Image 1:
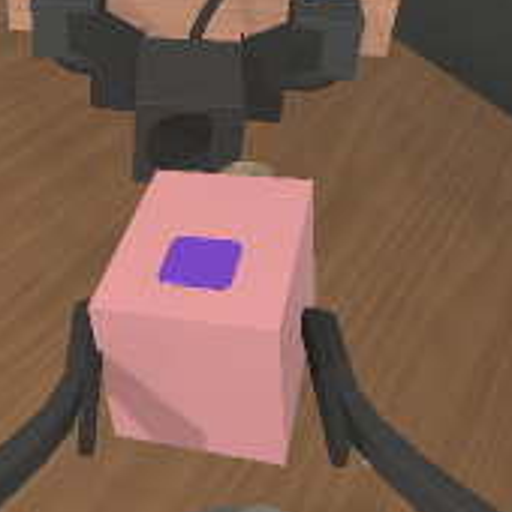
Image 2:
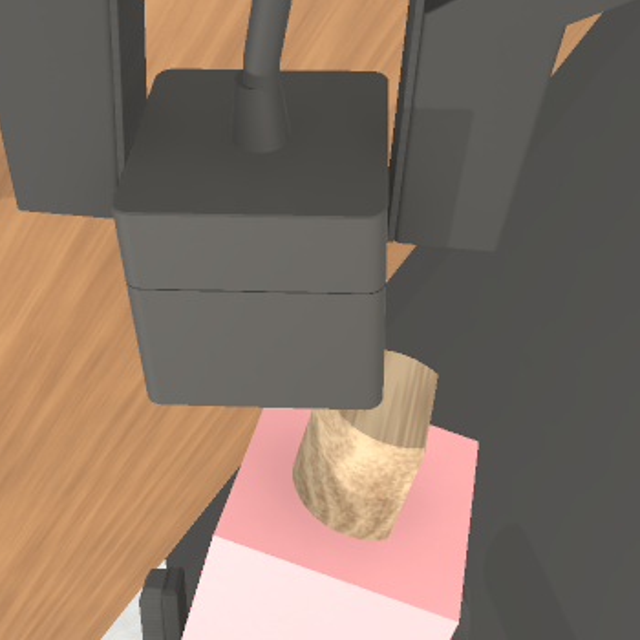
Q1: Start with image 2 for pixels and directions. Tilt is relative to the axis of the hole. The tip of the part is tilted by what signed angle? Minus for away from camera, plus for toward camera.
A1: -6°

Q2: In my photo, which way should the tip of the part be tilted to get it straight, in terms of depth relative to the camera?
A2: Toward the camera

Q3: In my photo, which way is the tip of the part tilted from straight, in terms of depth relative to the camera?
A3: Away from the camera

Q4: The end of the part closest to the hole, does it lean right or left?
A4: It leans right.

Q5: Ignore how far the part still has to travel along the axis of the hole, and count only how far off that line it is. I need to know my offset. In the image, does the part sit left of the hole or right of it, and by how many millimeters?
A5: Right of it, 13 mm

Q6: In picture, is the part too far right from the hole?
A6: Yes
